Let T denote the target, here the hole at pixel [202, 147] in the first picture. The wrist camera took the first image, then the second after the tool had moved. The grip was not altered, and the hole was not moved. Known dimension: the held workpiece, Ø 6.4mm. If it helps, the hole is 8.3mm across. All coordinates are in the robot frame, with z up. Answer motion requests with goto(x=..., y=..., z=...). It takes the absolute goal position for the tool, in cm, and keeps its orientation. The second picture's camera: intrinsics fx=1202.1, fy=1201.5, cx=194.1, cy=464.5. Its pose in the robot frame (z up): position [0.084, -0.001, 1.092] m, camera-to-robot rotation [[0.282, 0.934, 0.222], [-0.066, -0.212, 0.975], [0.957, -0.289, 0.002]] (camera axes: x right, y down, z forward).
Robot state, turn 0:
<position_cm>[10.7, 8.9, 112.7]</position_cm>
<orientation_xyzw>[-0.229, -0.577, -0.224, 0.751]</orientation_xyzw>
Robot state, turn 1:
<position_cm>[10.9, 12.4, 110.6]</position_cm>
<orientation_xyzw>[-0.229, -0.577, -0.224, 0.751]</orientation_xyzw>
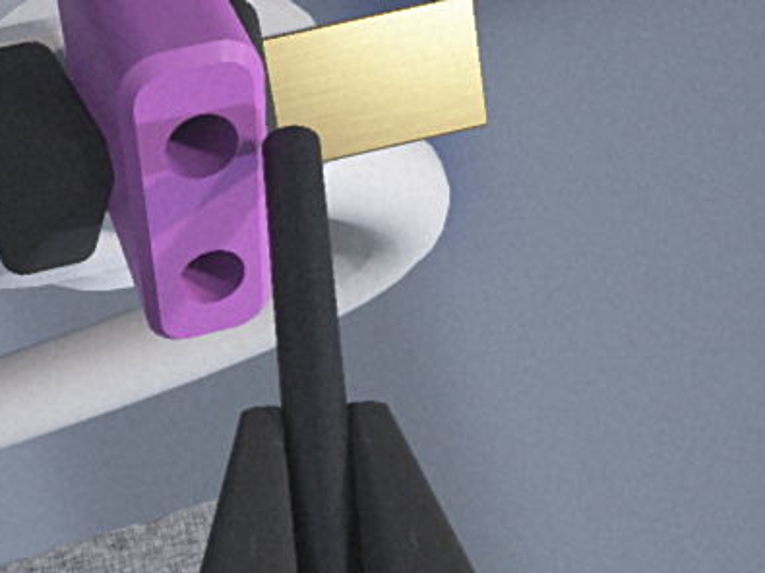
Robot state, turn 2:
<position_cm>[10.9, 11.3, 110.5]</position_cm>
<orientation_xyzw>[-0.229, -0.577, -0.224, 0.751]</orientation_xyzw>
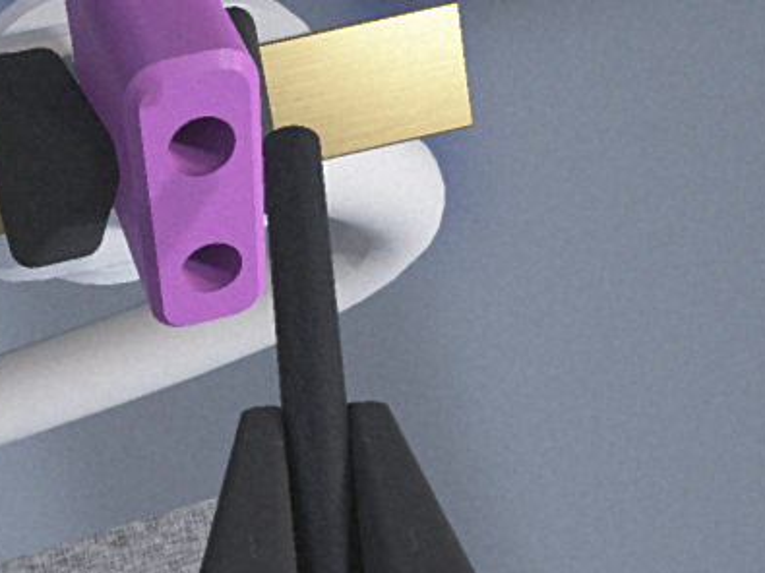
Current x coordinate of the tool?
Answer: 10.9
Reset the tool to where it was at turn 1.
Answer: goto(x=10.9, y=12.4, z=110.6)
